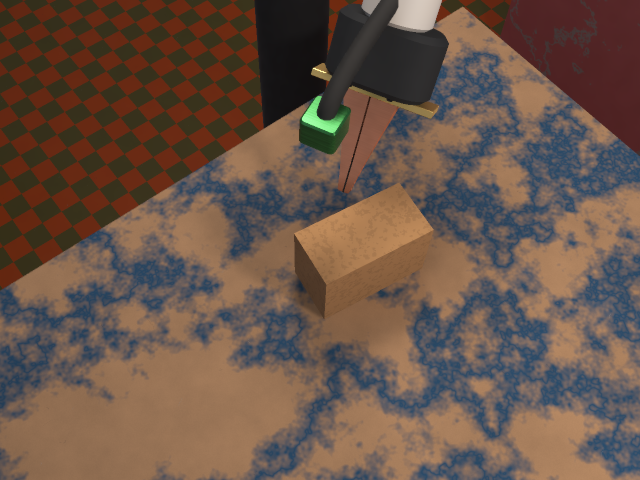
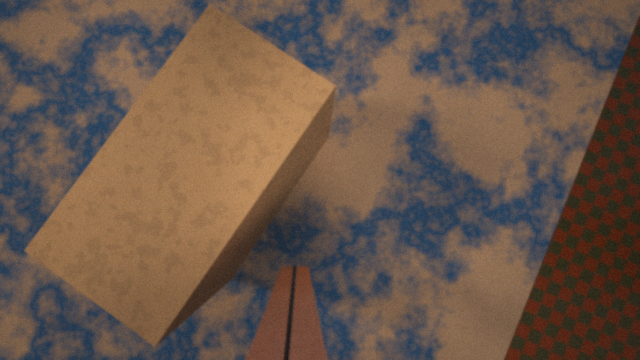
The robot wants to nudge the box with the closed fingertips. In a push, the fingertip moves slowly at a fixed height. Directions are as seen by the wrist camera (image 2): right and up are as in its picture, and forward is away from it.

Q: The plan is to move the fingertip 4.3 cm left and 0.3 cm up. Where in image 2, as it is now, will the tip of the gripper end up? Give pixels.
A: [181, 263]

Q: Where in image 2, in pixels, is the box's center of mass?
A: [223, 176]

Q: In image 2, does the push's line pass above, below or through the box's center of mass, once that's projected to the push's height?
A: Below it

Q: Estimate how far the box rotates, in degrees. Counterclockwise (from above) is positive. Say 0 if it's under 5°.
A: -18

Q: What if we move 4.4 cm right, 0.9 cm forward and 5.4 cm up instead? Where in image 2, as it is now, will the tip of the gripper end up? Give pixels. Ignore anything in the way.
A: [404, 130]

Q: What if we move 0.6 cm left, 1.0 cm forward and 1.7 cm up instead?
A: [284, 220]

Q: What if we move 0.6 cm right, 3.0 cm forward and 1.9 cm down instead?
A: [314, 289]
